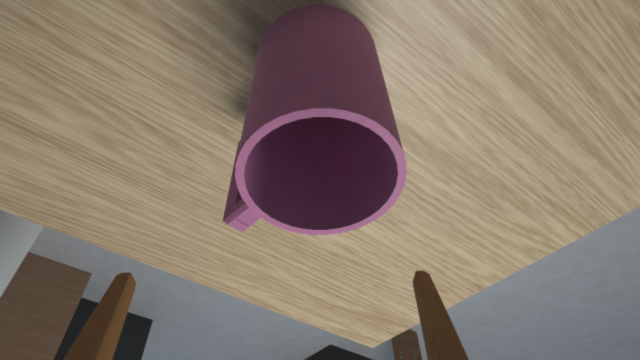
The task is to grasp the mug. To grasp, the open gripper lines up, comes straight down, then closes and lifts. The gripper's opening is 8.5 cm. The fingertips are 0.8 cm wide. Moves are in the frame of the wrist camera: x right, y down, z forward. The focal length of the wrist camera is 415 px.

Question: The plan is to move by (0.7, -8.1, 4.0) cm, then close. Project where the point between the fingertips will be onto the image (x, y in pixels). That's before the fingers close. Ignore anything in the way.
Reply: (302, 51)

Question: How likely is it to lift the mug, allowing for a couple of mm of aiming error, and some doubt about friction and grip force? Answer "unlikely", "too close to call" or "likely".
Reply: unlikely

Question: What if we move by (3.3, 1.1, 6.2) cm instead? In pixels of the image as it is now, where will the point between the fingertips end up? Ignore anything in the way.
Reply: (363, 269)

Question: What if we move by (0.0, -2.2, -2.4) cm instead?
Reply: (264, 210)

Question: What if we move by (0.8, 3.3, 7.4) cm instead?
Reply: (307, 310)
